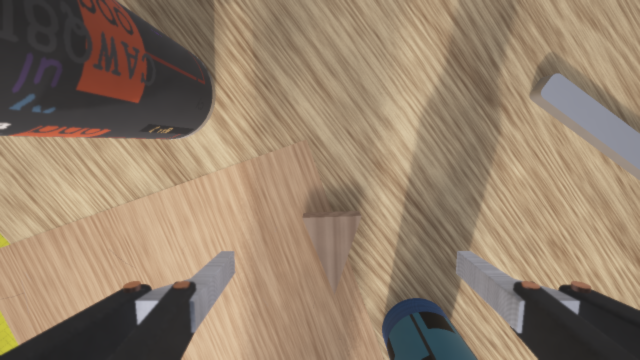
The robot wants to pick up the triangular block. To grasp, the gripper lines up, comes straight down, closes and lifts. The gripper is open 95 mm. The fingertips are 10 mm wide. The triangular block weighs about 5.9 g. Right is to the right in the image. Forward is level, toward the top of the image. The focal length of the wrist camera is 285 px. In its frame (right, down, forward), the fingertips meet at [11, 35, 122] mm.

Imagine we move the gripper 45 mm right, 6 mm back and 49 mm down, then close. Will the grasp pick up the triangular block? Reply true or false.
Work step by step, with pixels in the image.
Open fingertips: [335, 237] and [493, 237]
Their height above the table: 5 mm
Way in: a finger hits the triangular block at [325, 233].
Answer: false

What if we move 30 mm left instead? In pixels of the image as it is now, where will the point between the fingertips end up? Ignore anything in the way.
[276, 262]

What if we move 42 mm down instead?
[339, 232]
